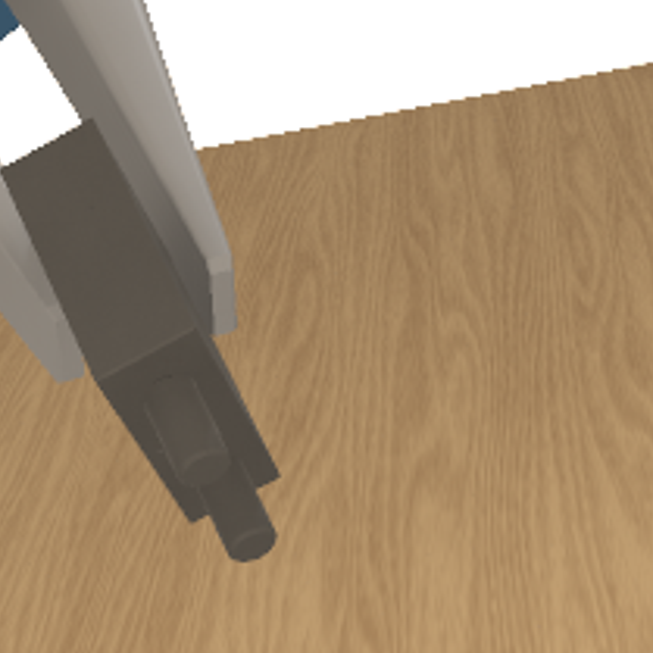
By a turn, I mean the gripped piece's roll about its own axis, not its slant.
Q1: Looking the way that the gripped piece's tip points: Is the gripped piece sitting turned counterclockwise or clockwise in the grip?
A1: clockwise
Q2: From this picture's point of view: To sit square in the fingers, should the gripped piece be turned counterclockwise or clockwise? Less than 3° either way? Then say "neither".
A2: clockwise
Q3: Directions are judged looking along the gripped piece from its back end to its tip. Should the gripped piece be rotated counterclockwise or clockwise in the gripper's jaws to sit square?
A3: counterclockwise
